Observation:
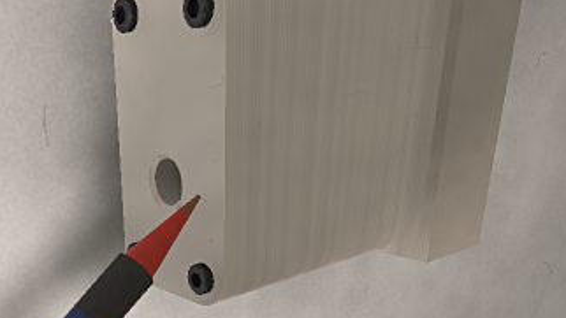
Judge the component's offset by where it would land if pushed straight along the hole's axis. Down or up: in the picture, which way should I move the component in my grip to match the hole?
up

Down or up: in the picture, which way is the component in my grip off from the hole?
down

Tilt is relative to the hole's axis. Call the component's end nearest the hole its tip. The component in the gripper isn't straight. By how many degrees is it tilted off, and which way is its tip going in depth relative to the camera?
9°, tip toward the camera

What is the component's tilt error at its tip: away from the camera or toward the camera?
The tip is off by 9° toward the camera.

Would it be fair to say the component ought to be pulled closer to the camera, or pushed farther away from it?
pushed

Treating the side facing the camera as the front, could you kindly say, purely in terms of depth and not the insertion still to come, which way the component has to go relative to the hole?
Toward the back

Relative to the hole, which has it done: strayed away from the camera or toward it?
toward

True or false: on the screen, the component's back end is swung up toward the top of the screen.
False

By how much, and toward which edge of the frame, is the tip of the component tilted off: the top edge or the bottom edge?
33° toward the top edge
